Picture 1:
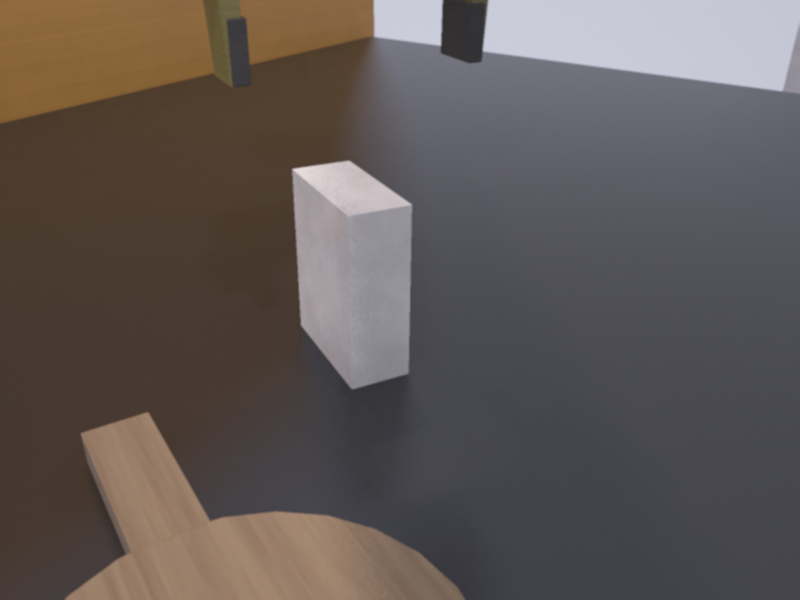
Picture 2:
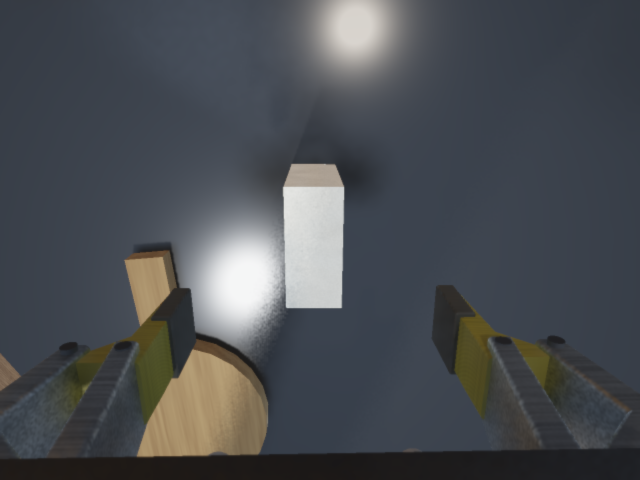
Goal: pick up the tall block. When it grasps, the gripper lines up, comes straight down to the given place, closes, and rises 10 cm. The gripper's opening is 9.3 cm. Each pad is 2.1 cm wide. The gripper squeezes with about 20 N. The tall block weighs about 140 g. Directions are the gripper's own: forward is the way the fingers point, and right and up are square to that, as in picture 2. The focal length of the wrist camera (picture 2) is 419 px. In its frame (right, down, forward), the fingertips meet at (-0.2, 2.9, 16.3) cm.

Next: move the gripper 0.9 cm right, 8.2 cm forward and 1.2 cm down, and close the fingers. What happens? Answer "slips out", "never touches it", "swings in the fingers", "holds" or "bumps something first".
holds

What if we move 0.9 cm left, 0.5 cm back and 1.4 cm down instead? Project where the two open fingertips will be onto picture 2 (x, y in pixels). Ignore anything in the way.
(171, 354) and (412, 350)

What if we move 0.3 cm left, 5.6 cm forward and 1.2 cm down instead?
(218, 286) and (396, 284)

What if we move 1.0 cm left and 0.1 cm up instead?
(167, 314) and (407, 311)

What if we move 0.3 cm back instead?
(192, 319) and (435, 316)
